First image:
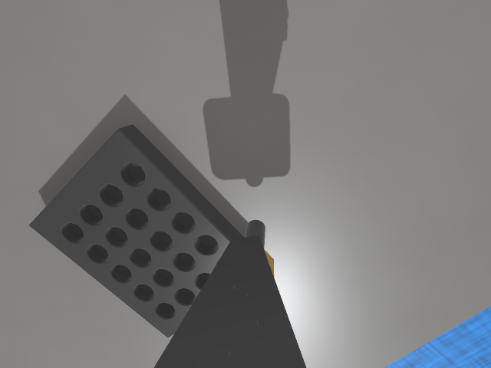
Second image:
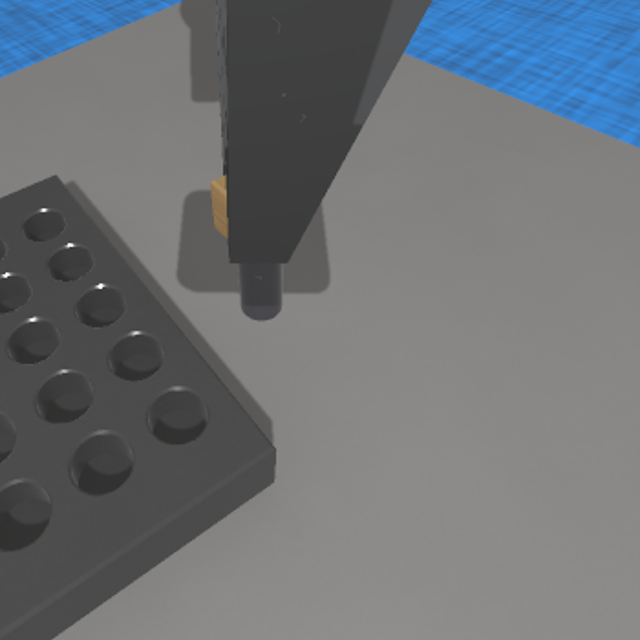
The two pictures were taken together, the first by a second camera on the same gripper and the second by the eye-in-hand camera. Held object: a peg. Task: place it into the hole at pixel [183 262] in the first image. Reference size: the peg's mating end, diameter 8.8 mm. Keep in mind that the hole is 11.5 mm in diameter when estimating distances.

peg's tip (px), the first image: [256, 228]
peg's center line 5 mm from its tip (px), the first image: [255, 233]
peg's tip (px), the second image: [261, 304]
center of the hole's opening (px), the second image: [64, 395]
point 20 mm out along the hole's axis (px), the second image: [41, 336]
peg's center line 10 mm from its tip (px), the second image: [260, 273]
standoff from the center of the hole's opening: 3.9 mm
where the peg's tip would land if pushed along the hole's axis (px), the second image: [261, 315]
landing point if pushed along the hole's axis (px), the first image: [256, 224]

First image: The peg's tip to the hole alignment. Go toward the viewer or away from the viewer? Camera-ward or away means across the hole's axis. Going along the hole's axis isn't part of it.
away

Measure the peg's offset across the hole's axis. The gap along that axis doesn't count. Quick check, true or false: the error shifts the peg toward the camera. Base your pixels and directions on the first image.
True

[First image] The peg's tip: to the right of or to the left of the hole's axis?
right

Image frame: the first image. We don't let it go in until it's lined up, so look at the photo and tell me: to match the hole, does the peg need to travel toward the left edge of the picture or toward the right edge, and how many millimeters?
Toward the left edge, 29.6 mm

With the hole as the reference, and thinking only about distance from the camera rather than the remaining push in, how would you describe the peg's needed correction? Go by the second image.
Closer to the camera

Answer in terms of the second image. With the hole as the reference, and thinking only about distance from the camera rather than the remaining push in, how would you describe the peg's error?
Further from the camera than the target
